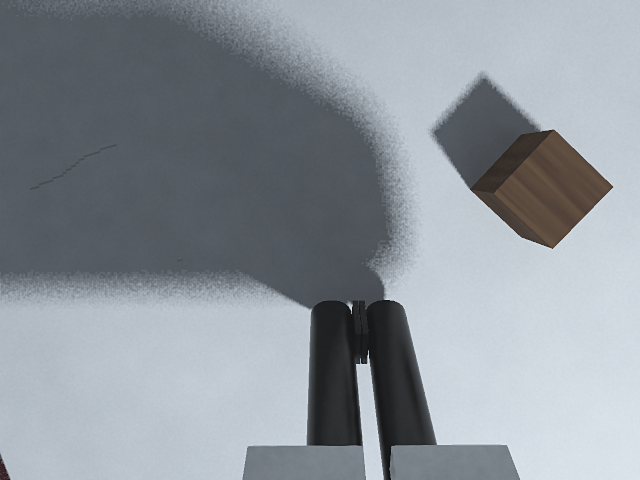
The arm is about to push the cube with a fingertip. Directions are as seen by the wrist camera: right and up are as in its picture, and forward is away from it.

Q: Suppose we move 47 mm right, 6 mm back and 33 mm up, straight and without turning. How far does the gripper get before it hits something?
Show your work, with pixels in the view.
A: Path of the gripper's tip: [358, 315] to [525, 202]
Height above the table: 8 mm to 10 mm
After 40 mm, a finger hits the cube at [516, 224].
Answer: About 40 mm
